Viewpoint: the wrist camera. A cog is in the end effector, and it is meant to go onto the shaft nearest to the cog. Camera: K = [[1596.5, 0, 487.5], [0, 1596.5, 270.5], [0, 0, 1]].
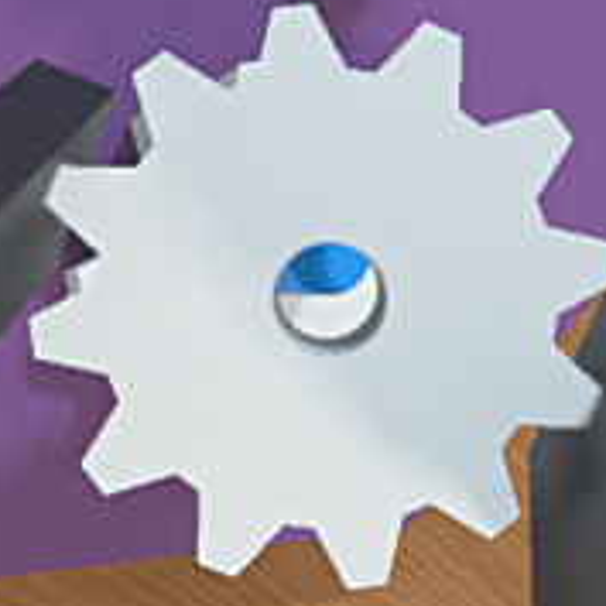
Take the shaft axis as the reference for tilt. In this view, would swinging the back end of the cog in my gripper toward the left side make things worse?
Yes
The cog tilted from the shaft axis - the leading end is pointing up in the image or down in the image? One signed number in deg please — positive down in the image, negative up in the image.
-3
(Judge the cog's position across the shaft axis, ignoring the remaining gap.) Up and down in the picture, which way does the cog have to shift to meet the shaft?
Up
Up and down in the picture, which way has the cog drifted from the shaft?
Down
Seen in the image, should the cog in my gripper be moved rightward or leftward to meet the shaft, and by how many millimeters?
Rightward, 5.8 mm
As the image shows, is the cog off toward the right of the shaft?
No
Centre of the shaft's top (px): [330, 253]
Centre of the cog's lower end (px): [326, 287]
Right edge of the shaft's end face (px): [371, 253]
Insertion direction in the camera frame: [-0.33, 0.01, 0.95]
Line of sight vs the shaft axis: 13°
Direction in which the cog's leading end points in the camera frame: [-0.12, -0.04, 0.99]
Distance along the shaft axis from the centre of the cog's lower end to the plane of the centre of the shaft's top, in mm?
Unclear when looking along the axis: roughly 7 to 27 mm. A side view would help.
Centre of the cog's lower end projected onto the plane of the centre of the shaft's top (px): [283, 287]
